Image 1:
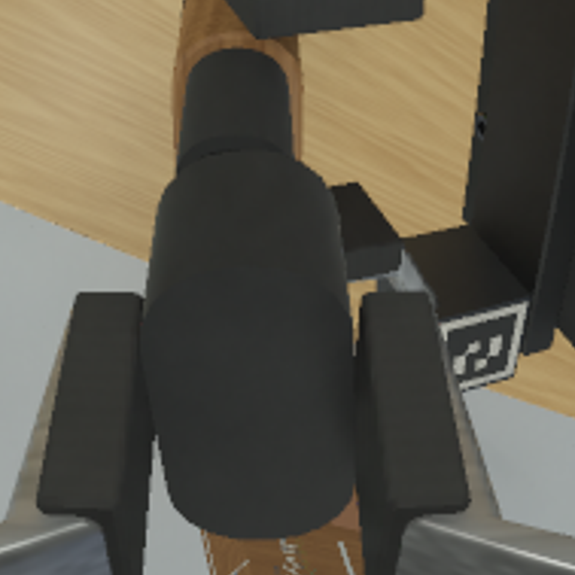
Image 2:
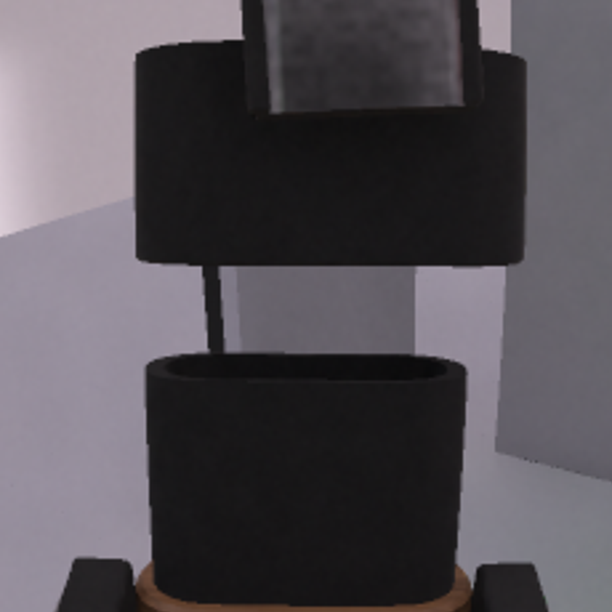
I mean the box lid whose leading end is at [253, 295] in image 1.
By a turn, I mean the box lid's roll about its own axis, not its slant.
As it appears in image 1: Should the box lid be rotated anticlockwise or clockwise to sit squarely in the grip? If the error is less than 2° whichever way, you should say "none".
clockwise
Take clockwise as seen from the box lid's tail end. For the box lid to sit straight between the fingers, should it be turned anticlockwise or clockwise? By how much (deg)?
4° clockwise
